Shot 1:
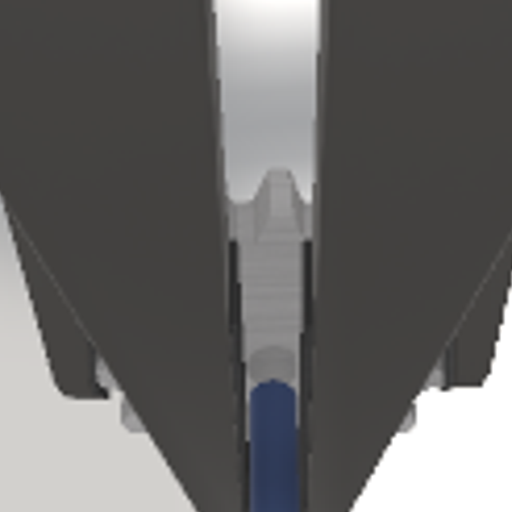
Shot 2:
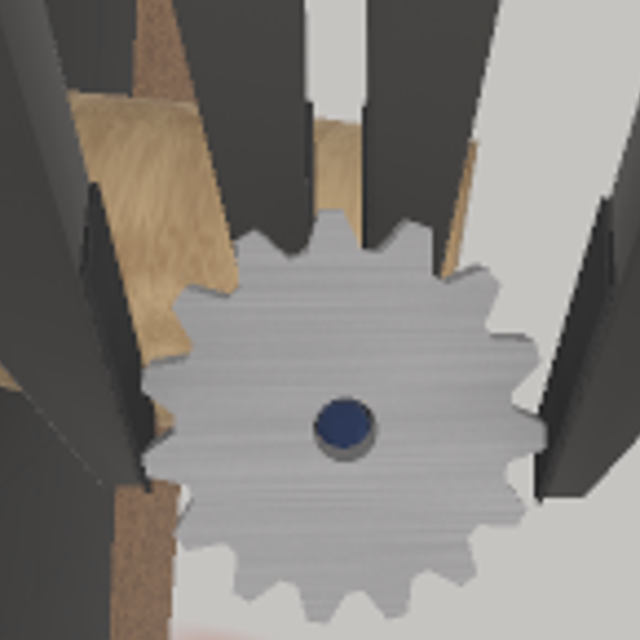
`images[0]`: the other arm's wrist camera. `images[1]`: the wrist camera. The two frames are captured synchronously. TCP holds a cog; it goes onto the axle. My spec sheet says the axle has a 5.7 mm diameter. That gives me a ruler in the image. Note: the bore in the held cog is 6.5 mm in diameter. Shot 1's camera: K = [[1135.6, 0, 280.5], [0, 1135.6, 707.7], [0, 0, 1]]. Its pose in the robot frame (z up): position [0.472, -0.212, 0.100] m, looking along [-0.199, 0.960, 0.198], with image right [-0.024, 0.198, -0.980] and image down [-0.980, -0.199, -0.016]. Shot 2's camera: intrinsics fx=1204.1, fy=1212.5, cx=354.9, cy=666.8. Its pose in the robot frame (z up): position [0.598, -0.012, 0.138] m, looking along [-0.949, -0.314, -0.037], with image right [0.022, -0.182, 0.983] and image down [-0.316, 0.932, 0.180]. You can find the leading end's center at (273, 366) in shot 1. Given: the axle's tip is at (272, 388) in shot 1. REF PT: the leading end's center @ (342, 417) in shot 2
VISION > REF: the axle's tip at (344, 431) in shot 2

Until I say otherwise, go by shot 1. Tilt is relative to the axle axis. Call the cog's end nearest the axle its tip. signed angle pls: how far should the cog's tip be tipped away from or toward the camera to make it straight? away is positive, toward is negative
+4°

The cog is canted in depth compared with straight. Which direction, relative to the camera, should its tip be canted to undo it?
Away from the camera

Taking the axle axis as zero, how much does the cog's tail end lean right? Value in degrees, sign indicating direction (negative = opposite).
-2

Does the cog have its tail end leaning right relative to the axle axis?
No

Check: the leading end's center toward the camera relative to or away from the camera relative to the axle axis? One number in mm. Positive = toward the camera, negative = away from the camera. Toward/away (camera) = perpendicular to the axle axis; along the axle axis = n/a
2

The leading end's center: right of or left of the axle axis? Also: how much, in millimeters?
0 mm
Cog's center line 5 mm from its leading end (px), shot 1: (272, 336)
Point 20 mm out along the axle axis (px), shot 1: (270, 261)
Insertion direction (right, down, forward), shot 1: [0.01, 0.91, -0.41]
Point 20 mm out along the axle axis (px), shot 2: (346, 456)
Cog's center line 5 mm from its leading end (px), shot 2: (344, 426)
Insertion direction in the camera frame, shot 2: [-0.02, -0.30, 0.95]
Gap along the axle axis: 2 mm
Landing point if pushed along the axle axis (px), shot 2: (342, 415)
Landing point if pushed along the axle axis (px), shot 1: (273, 379)

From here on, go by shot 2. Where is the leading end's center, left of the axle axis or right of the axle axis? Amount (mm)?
0 mm
